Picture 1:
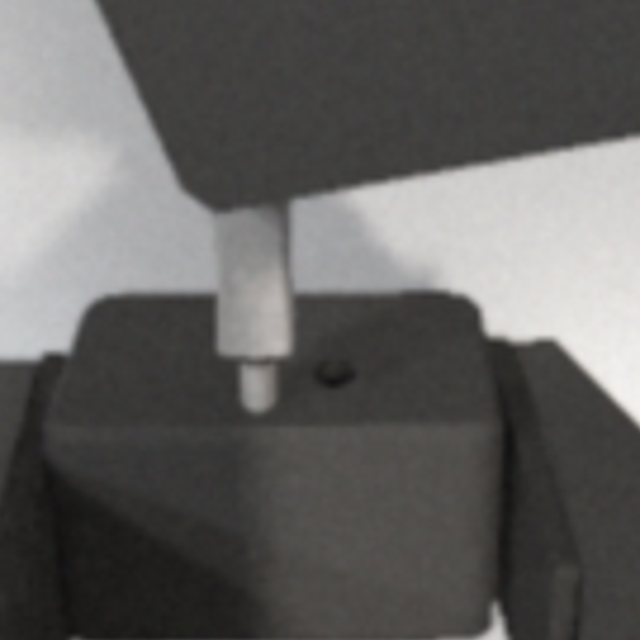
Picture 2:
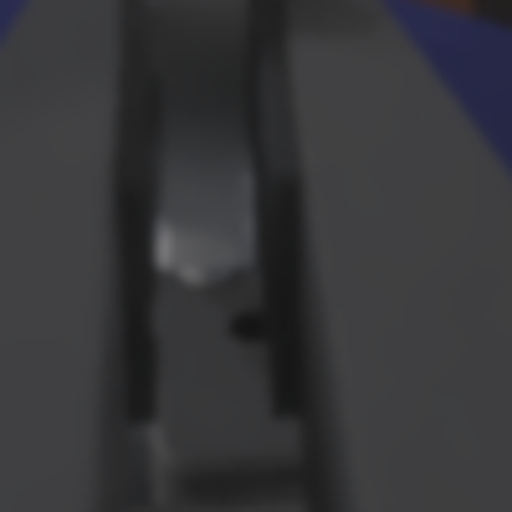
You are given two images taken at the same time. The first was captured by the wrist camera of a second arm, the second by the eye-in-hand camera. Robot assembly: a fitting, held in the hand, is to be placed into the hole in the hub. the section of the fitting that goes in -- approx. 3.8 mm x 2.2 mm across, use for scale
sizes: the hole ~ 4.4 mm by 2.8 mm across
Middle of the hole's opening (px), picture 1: (334, 373)
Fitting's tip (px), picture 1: (259, 396)
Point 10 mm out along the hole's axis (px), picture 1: (332, 231)
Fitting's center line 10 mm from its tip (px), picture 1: (254, 251)
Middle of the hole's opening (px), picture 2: (255, 326)
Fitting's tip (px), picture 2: (205, 271)
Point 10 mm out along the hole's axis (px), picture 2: (257, 256)
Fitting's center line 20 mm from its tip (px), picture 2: (203, 120)
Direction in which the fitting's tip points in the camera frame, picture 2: [-0.04, 0.67, 0.74]
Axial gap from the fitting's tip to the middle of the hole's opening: 0.2 mm
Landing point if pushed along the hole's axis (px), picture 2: (205, 272)
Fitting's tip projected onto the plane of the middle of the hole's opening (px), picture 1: (259, 398)

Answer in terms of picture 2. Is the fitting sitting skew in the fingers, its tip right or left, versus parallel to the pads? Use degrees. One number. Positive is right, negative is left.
0

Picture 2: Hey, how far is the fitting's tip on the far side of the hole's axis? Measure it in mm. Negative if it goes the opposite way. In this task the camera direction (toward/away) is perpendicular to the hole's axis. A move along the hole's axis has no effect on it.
4.5

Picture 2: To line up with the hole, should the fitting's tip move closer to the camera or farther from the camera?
Closer

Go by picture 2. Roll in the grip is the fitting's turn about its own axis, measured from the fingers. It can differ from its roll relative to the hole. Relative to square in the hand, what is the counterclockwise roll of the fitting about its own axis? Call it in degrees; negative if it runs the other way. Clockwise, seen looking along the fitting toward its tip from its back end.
0

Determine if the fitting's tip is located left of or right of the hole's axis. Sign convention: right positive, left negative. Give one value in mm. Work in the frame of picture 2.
-3.8

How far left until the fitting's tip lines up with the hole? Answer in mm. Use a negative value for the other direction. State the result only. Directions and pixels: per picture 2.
-3.8

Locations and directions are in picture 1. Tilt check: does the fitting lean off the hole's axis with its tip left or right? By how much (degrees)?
0 degrees
